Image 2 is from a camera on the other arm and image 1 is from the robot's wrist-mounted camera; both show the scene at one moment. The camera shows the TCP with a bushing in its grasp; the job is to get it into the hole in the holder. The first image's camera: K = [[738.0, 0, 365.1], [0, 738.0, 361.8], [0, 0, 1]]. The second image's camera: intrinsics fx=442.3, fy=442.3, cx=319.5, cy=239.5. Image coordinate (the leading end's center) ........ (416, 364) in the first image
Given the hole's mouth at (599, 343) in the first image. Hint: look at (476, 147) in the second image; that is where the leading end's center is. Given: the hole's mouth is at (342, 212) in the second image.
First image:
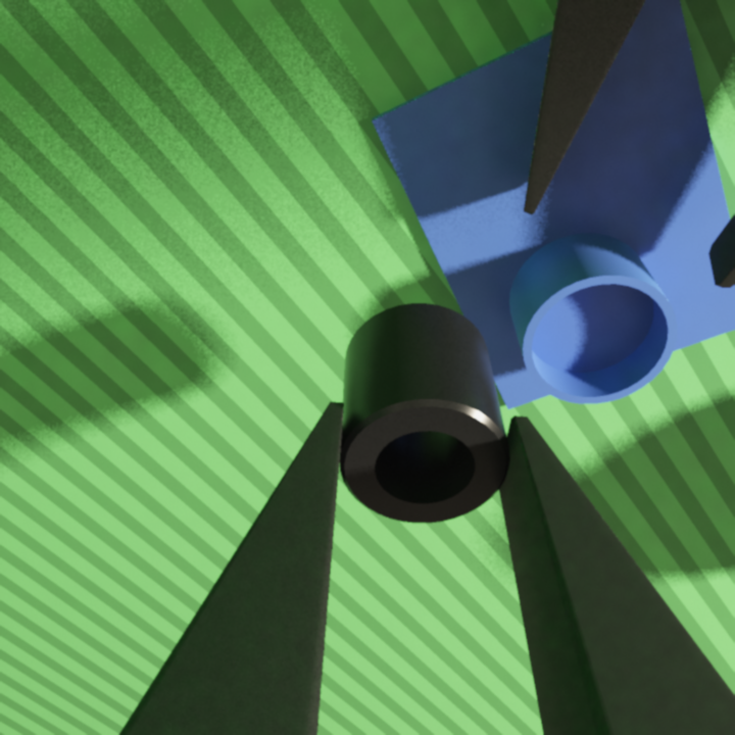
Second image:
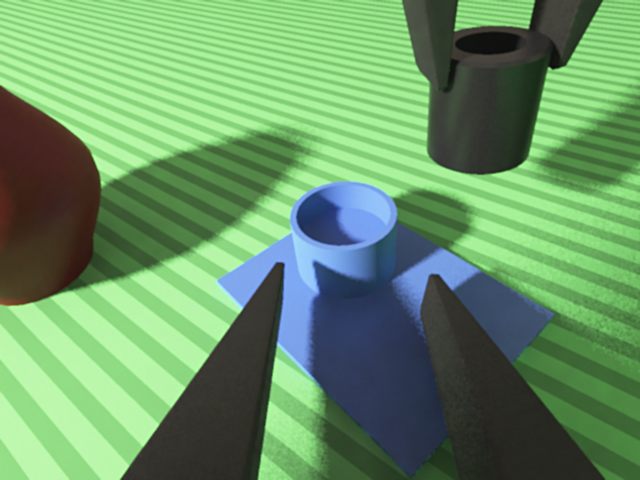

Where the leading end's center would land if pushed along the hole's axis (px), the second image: (469, 189)

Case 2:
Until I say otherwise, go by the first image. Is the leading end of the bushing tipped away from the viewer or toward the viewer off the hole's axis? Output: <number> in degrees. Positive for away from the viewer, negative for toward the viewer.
-3

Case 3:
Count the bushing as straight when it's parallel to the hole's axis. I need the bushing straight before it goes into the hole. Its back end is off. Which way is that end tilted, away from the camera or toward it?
Away from the camera.
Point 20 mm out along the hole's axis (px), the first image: (623, 396)
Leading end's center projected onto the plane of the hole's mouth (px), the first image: (414, 325)
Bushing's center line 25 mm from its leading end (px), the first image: (423, 449)

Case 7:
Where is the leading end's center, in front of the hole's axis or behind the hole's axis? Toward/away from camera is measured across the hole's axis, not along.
In front

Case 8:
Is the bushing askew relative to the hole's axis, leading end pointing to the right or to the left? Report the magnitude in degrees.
0°
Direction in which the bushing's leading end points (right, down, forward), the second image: [0.12, 0.75, 0.65]
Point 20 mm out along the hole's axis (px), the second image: (339, 158)

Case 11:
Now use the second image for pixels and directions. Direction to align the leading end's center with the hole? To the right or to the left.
Left

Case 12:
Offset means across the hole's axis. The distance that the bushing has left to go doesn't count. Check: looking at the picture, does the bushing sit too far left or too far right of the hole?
Too far right

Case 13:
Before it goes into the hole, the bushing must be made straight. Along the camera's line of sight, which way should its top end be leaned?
Toward the camera
